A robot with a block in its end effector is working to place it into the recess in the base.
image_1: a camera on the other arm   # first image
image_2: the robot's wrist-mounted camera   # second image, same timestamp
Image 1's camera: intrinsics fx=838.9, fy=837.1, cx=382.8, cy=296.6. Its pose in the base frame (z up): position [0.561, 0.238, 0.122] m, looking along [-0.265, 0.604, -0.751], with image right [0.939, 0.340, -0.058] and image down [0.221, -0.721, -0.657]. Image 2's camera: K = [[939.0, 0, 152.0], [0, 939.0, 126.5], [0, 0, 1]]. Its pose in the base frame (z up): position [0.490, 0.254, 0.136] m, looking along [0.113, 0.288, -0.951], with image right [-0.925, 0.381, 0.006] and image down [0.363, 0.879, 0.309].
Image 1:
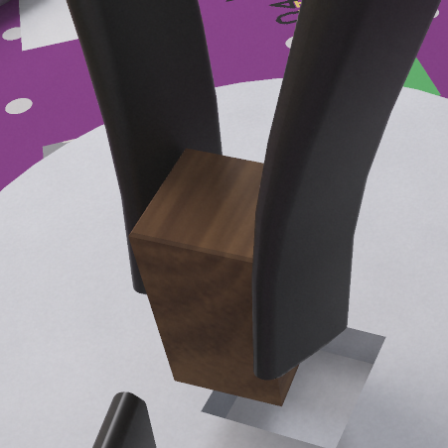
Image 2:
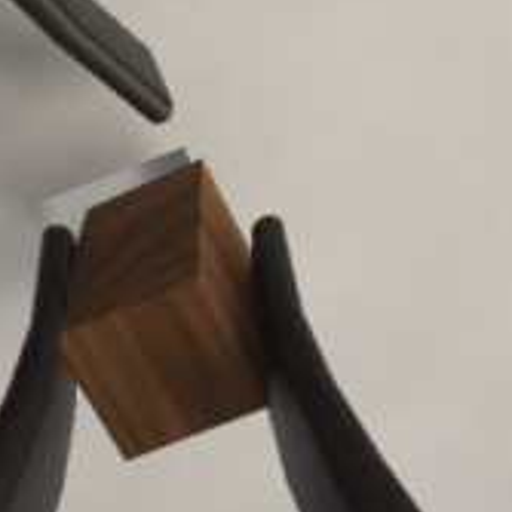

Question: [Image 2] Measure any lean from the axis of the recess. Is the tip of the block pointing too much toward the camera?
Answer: Yes
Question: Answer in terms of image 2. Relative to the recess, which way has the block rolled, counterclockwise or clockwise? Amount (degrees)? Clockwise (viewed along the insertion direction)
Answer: 5 deg counterclockwise
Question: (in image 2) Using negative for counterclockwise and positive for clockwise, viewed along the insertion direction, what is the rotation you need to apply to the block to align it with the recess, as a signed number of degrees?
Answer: +5°
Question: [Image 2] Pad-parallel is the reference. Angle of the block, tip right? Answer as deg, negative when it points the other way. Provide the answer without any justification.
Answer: 4
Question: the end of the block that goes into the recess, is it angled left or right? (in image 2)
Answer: right
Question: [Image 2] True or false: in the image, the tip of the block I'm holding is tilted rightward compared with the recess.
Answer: True
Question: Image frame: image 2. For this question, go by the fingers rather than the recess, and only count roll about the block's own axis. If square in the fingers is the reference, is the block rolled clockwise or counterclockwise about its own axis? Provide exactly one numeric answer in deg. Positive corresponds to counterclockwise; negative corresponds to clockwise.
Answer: 25
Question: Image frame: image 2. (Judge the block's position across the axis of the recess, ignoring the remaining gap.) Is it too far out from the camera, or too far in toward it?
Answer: Too far in toward the camera, 4.6 mm.
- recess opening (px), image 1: (296, 373)
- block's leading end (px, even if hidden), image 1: (248, 350)
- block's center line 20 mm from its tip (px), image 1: (232, 266)
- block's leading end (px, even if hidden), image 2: (173, 235)
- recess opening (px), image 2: (139, 244)
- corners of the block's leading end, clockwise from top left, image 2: (91, 209), (200, 160), (253, 260), (146, 305)
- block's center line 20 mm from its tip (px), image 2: (166, 310)
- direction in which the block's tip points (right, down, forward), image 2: [0.06, -0.34, 0.94]
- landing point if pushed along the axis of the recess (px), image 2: (171, 214)
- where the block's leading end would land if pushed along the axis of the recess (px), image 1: (256, 376)
